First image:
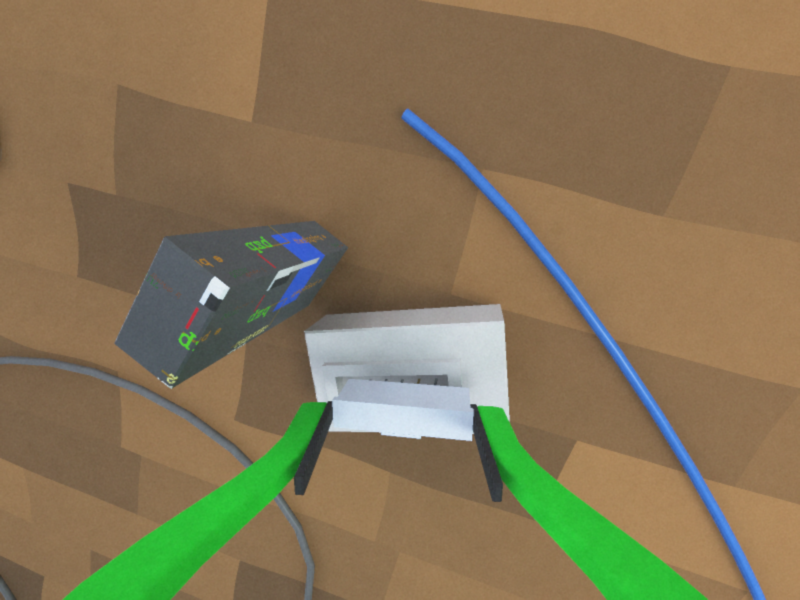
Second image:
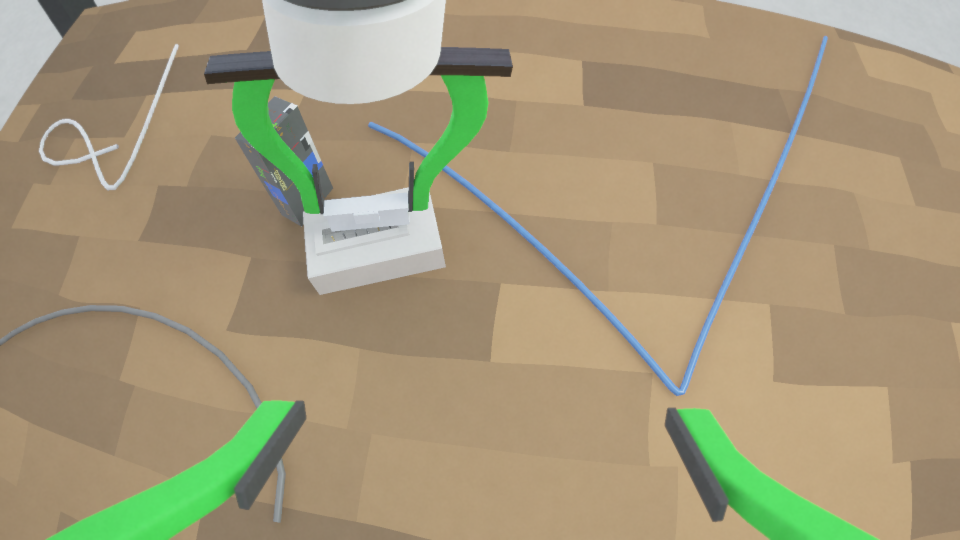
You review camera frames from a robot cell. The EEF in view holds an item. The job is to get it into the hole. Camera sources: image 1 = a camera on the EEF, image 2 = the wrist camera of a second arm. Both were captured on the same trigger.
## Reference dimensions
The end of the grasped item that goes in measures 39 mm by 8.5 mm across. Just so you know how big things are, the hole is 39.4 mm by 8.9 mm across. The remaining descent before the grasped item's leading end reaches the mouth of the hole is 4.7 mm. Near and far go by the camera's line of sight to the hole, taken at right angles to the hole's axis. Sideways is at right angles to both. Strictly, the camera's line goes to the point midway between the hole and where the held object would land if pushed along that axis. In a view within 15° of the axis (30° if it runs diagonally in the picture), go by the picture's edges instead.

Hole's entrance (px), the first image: (390, 387)
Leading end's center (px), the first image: (407, 394)
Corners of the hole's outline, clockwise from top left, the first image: (335, 376), (447, 374), (449, 399), (339, 399)
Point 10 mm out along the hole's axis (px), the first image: (383, 402)
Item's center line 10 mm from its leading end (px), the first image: (403, 410)
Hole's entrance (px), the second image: (359, 228)
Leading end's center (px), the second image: (370, 220)
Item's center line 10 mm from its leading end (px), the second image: (367, 209)
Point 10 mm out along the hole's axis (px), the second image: (355, 218)
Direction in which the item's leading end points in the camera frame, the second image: [-0.01, 0.47, 0.88]
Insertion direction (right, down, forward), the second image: [0.04, 0.46, 0.89]
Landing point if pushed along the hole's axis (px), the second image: (372, 225)
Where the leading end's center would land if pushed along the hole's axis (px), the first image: (410, 387)

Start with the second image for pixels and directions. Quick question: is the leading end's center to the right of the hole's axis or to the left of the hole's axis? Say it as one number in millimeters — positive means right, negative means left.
6.5

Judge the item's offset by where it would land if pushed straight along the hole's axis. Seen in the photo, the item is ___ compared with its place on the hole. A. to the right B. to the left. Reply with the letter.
A

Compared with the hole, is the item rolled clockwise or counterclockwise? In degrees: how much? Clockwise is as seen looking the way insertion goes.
Clockwise, 7 degrees

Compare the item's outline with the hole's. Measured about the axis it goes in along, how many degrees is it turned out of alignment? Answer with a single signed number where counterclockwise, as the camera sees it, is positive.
-7 degrees

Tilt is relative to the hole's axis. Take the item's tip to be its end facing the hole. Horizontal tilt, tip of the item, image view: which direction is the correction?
Right

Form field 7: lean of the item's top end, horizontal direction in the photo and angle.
Right, 3°
